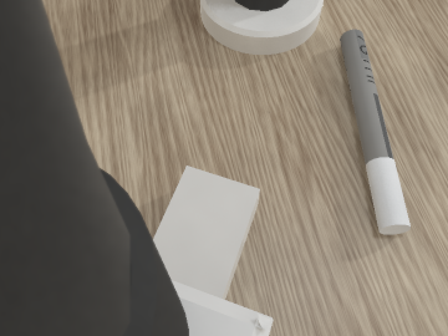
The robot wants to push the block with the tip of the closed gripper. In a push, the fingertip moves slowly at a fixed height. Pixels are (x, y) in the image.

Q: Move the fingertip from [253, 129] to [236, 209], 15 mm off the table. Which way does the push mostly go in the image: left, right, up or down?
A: down

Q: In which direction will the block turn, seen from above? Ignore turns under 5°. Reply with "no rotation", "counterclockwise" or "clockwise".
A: clockwise
